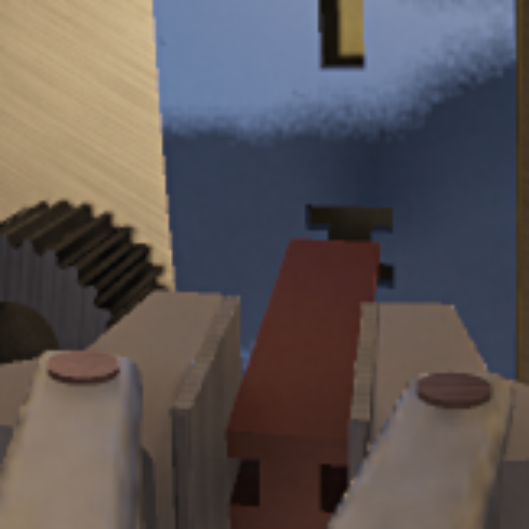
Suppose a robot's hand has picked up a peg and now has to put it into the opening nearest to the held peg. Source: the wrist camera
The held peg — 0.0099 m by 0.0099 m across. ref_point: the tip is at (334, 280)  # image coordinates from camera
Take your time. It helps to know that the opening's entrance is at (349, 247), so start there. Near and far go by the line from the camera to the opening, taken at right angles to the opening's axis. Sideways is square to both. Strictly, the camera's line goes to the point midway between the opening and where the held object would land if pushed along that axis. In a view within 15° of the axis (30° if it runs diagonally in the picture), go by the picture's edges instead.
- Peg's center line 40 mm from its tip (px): (290, 481)

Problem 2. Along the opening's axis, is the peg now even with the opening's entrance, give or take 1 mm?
No
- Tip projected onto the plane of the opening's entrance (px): (350, 247)
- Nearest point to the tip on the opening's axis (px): (333, 280)
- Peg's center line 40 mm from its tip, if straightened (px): (240, 477)

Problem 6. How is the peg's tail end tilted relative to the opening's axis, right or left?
Right

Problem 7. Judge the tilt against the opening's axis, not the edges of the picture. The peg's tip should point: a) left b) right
b

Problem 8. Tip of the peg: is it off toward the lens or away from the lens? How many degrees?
Away from the lens, 2°

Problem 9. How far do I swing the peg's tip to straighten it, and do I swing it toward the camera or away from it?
2°, toward the camera
